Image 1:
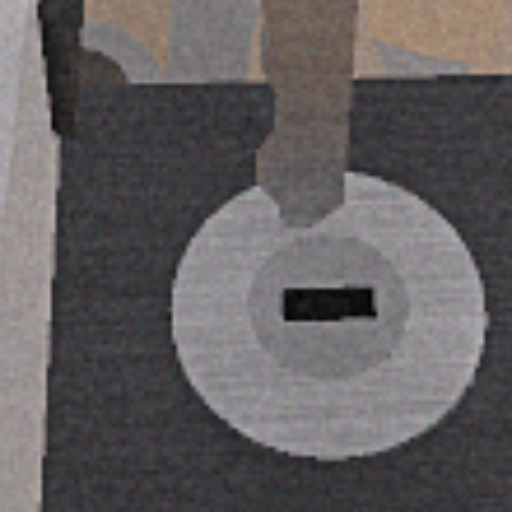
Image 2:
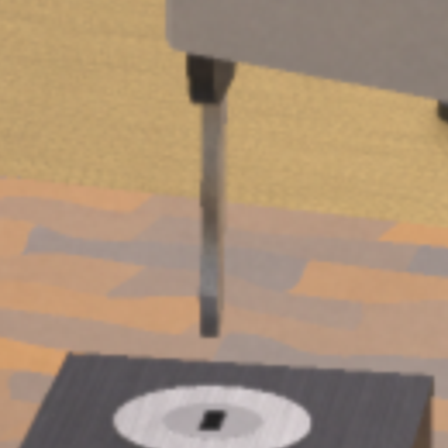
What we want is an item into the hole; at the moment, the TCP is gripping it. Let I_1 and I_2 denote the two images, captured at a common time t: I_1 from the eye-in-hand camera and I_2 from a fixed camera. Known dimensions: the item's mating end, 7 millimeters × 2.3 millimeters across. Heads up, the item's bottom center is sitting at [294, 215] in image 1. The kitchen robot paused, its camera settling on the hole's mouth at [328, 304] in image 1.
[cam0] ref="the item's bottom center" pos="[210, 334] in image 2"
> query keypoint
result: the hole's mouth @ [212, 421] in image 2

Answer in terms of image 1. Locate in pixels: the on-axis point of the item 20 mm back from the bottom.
[300, 49]

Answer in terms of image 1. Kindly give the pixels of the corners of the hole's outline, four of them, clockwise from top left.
[281, 290], [373, 286], [376, 318], [283, 322]

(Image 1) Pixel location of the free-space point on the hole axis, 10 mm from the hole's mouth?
[333, 236]

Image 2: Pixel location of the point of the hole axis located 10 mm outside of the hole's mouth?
[213, 348]

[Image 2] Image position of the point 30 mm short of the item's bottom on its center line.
[213, 111]

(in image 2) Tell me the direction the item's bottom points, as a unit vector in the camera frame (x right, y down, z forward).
[-0.04, 0.94, 0.33]

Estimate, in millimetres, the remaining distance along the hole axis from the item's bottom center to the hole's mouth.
13.1 mm

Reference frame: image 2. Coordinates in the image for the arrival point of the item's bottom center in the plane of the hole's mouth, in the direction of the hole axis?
[209, 429]

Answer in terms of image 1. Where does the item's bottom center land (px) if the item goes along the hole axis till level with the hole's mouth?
[291, 305]

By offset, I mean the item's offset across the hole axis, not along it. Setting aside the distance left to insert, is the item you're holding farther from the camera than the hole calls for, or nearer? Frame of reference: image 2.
Nearer

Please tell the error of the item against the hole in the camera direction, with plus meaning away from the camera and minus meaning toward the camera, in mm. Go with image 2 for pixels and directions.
-3.0 mm
